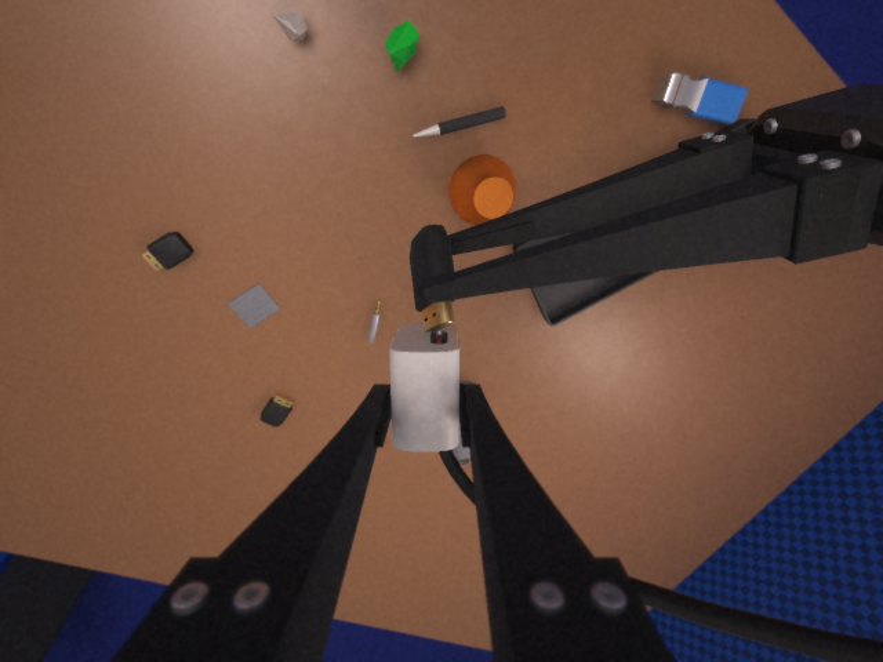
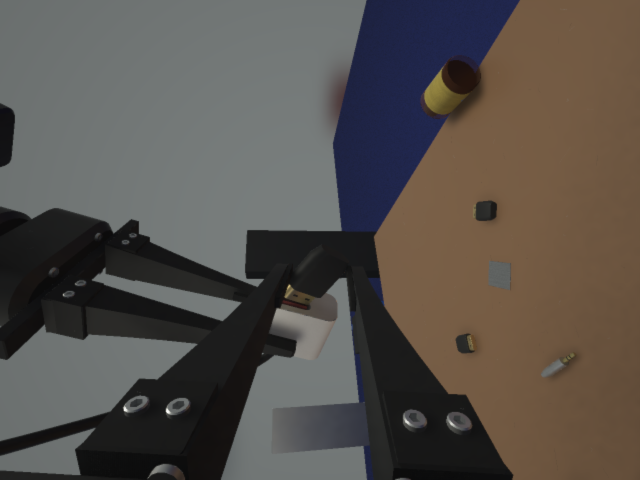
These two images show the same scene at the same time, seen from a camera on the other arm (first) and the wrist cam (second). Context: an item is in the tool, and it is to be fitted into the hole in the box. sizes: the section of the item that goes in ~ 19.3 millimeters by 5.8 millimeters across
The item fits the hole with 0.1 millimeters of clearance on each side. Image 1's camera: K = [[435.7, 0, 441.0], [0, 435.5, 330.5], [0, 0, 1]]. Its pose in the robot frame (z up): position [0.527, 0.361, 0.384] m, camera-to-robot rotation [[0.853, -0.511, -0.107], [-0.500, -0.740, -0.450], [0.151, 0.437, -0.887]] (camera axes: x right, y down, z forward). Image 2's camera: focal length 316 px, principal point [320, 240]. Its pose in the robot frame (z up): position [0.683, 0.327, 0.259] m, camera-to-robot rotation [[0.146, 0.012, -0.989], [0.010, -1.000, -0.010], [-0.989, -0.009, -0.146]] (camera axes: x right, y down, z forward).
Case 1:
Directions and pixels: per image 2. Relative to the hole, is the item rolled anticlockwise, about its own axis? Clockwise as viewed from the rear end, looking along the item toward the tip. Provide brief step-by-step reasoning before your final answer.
Across its tip, its midline runs from [282, 293] to [308, 302]
Matched to the hole, that would run from [281, 289] to [309, 307]
So it's rolled about 23° anticlockwise
So: yes
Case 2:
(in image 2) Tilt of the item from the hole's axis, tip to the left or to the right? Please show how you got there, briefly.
Tip at [295, 298]
30 mm back along its center line: [330, 259]
If it were straight, that would be at [312, 254]
The difference has a component of 19.0 px to the right
At about 1.97 px/mm, that's 19.0 / 1.97 = 9.6 mm
Its rear end leans asin(9.6 / 30) = 19° that way, so its tip points to the left
So: left
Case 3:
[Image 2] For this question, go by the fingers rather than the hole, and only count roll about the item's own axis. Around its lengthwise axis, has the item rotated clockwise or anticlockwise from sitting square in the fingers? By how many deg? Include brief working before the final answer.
Across its tip, its midline runs from [282, 293] to [308, 302]
Square in the fingers, that would run from [281, 288] to [309, 307]
So it's rolled about 28° anticlockwise
So: 28° anticlockwise
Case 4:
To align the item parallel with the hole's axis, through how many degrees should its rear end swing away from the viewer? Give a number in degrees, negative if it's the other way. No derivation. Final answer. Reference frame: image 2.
-11
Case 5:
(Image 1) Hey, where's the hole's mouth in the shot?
[439, 337]
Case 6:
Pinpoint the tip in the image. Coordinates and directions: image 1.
[438, 327]
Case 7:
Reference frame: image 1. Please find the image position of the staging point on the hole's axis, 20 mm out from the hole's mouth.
[438, 280]
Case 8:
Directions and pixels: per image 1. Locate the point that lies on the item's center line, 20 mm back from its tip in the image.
[431, 272]
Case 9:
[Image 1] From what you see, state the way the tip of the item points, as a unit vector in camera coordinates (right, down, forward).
[0.13, 0.98, -0.13]
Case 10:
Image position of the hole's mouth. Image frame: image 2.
[294, 303]
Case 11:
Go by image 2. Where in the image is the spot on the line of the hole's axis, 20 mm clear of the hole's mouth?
[304, 275]
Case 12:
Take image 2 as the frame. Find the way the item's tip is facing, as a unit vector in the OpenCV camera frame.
[-0.62, 0.72, 0.30]
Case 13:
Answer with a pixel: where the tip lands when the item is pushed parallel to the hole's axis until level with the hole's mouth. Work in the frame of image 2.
[293, 303]
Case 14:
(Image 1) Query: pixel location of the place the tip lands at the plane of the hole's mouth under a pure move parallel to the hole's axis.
[439, 337]
